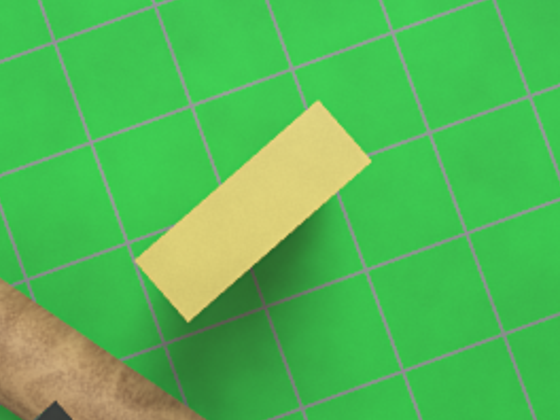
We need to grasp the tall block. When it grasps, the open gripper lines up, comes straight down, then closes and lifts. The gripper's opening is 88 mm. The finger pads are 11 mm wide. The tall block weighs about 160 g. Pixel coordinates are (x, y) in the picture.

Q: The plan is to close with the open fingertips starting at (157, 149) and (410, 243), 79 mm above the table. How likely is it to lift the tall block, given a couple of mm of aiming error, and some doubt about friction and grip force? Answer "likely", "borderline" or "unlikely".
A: likely
